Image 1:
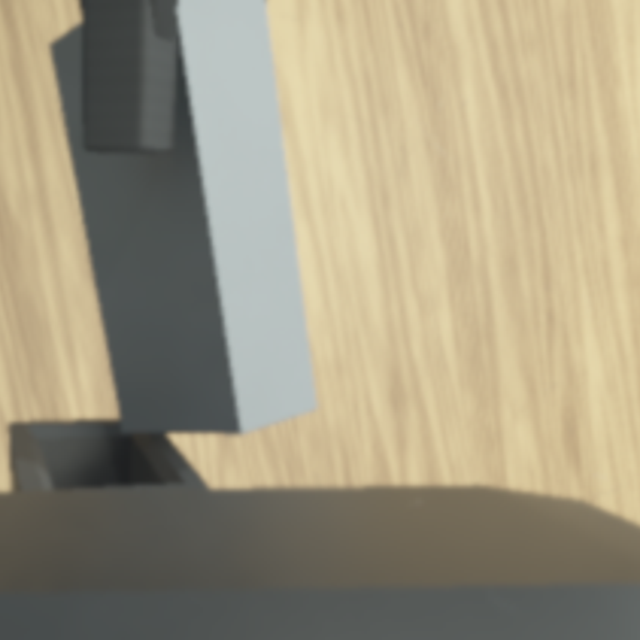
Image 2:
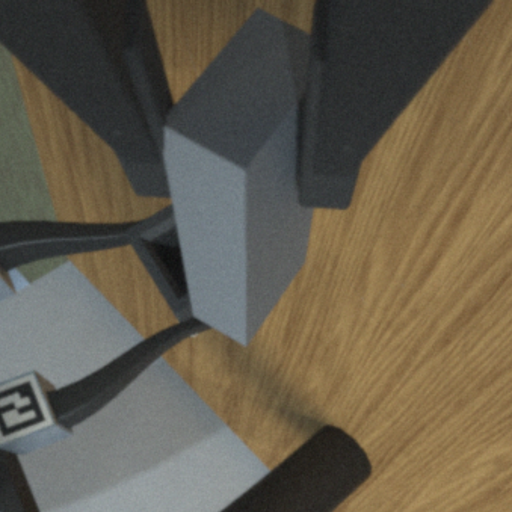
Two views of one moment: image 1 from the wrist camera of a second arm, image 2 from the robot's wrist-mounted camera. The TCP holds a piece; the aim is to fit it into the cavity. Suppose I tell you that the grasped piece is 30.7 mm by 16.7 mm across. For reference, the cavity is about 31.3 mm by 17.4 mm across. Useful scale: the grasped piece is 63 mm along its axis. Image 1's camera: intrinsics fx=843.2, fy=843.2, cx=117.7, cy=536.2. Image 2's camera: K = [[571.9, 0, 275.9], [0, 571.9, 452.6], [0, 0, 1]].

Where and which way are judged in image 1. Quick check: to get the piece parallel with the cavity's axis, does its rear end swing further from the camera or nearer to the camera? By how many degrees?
7 deg nearer
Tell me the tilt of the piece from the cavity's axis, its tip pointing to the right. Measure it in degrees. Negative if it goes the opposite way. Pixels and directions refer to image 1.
12
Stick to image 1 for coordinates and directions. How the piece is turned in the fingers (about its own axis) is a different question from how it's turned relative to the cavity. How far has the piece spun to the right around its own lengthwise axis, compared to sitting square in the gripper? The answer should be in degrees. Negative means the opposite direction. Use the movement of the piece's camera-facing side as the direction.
-28
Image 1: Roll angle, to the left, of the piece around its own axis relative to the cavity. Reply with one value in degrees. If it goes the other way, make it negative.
-27
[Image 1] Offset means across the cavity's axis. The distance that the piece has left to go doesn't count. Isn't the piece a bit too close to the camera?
No
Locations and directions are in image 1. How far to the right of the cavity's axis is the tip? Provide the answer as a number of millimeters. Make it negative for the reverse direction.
19.3
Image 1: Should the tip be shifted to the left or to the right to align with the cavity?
Left
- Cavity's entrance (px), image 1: [97, 451]
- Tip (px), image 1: [214, 421]
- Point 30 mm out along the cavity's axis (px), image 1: [98, 262]
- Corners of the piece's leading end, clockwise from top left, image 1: [122, 432], [192, 411], [317, 409], [241, 435]
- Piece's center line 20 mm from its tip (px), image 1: [194, 300]
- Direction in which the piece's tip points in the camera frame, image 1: [0.19, 0.95, 0.26]
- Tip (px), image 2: [250, 288]
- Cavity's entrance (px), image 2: [211, 235]
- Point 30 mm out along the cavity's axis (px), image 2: [197, 180]
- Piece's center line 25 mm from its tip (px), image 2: [250, 230]
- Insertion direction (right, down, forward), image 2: [0.00, 0.04, 1.00]
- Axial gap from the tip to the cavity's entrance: 4.2 mm
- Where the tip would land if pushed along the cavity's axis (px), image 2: [251, 293]
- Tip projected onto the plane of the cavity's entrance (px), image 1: [212, 445]
